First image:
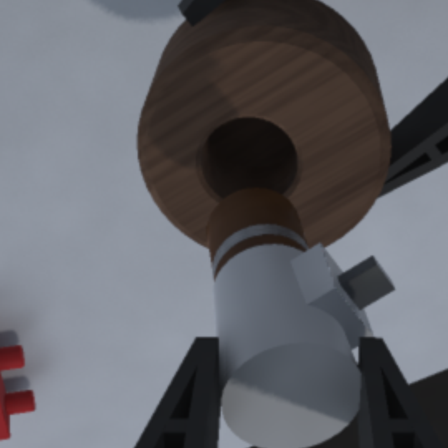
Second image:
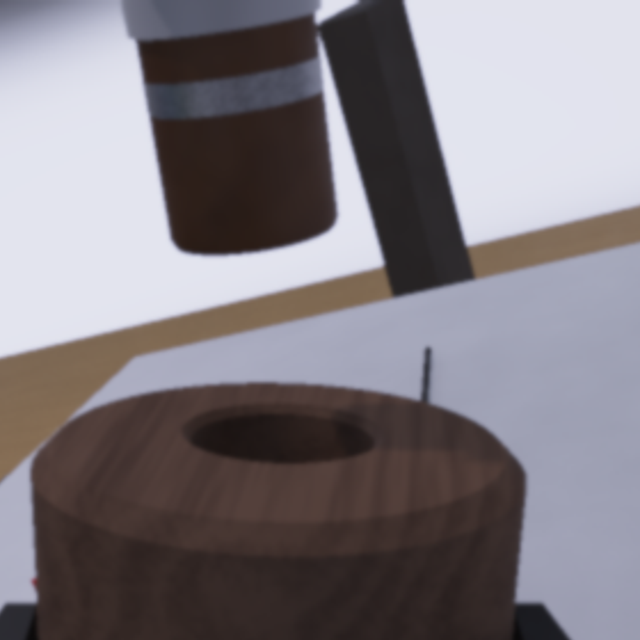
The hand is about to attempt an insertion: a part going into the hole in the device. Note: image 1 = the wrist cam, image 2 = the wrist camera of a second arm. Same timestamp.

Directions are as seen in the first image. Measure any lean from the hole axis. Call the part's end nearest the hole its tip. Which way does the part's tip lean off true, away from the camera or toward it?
Toward
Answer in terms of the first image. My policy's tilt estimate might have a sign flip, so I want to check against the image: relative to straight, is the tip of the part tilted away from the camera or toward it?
The tip is tilted toward the camera.
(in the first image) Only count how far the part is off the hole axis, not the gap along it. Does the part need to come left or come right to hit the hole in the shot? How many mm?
Left, 1.6 mm
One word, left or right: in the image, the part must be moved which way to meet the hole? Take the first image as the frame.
left
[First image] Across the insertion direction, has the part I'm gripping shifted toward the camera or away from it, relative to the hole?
It has shifted away from the camera.
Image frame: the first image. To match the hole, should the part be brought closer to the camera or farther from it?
Closer
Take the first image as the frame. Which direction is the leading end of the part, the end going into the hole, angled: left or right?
left
